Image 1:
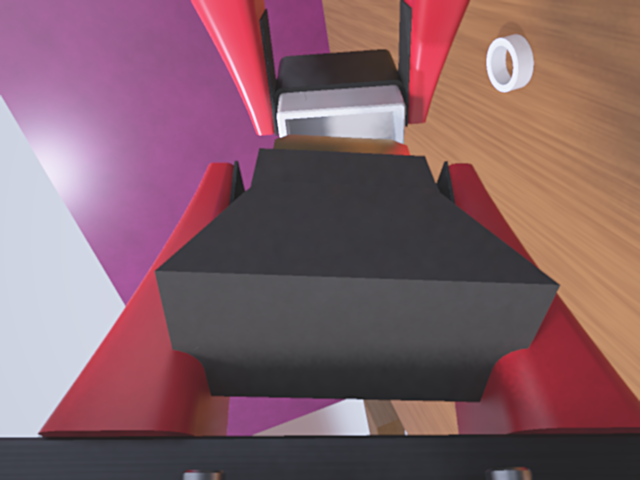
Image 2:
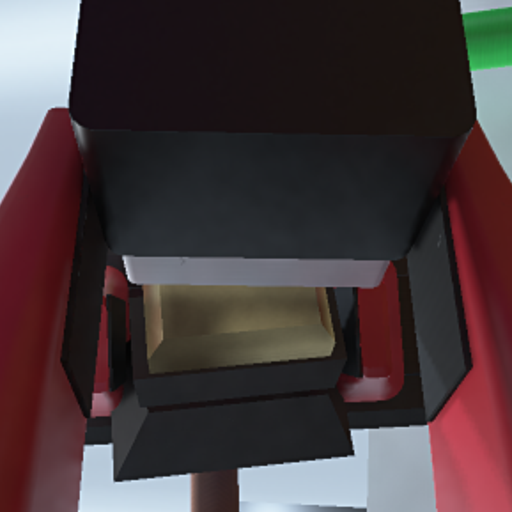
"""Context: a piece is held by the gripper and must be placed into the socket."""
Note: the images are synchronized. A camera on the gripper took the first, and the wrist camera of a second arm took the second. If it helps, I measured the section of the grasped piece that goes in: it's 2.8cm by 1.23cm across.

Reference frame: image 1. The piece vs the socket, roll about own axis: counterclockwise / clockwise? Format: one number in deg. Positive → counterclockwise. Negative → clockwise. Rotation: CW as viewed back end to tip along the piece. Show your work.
Across its tip, its midline runs from (288, 154) to (388, 159)
Matched to the socket, that would run from (288, 160) to (388, 153)
So it's rolled about 7° clockwise
So: -7
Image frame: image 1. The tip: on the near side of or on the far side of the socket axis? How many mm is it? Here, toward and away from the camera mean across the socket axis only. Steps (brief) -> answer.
Image 1: tip at (338, 157), socket at (342, 138)
Image 2: tip at (238, 299), socket at (254, 228)
Let g be the gap along the axis, d the offset away from image 1's camera, and s the offset to the right in image 1
s ≈ -1.4 mm
In image 1 it looks 4.1 mm out along the axis: 0.47 g + 0.88 d + 0.01 s = 4.1
In image 2 it looks 10.5 mm out along the axis: 0.45 g - 0.89 d - 0.04 s = 10.5
Solving: g = 15.8 mm, d = -3.8 mm
So: 3.8 mm to the near side
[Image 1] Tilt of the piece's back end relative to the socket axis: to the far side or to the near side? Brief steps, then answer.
If it were straight, the piece would be seen about 30° from end-on
It's seen about 27° from end-on
Its back end leans 30 - 27 = 3° to the near side, so its tip points to the far side
So: near side
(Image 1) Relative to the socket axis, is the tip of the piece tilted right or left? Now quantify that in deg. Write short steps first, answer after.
Tip at (338, 157)
50 mm back along its center line: (350, 322)
If it were straight, that would be at (354, 333)
The difference has a component of 3.3 px left
At about 7.02 px/mm, that's 3.3 / 7.02 = 0.5 mm
Its back end leans asin(0.5 / 50) = 1° that way, so its tip points right
So: 1° right
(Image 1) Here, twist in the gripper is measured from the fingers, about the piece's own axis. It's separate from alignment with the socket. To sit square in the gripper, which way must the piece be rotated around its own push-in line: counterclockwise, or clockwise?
It must be rotated counterclockwise, by 3 degrees.
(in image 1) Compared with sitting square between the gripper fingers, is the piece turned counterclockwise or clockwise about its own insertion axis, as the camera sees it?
Clockwise
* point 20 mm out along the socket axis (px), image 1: (347, 180)
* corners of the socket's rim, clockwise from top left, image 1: (284, 118), (398, 110), (397, 156), (290, 164)
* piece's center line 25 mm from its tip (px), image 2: (233, 358)
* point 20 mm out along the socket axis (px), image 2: (248, 287)
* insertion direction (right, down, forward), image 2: [0.02, -0.45, -0.89]
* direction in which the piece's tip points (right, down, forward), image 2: [0.03, -0.49, -0.87]
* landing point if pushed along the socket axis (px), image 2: (242, 254)
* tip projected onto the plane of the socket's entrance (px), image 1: (335, 125)
